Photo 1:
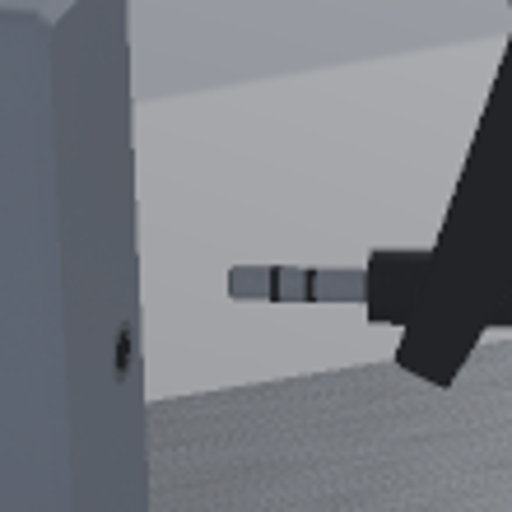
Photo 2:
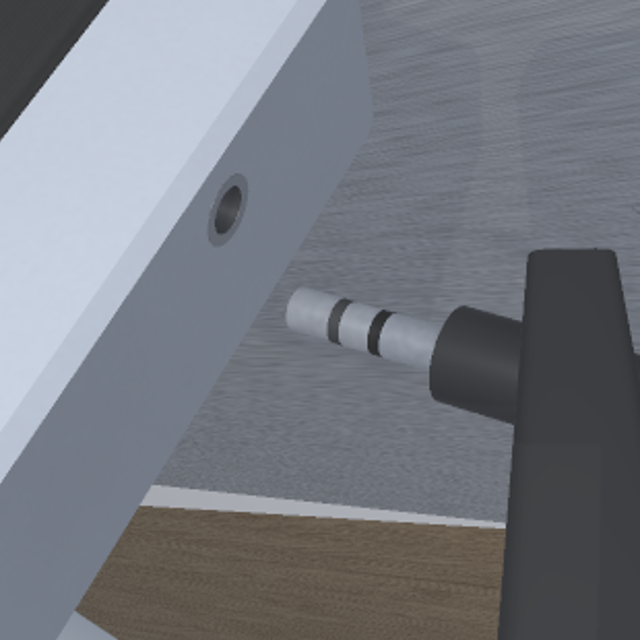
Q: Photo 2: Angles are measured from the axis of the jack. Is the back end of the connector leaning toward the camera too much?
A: Yes
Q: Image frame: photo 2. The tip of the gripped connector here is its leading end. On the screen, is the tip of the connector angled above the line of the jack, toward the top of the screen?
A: No
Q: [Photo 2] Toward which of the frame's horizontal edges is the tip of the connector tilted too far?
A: Toward the bottom edge
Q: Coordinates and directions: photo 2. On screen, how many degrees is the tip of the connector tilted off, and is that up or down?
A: 5°, down
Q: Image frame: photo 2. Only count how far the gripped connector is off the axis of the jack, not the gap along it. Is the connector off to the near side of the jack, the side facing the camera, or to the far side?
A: near
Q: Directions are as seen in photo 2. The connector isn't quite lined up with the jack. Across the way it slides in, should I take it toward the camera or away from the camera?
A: away
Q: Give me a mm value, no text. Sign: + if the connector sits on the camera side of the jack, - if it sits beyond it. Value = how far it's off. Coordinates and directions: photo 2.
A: 5.8
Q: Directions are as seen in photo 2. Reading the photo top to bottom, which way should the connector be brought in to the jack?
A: Toward the top
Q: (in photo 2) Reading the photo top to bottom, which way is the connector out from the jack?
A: Toward the bottom
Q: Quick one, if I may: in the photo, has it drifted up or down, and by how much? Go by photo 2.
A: Down, 5.4 mm
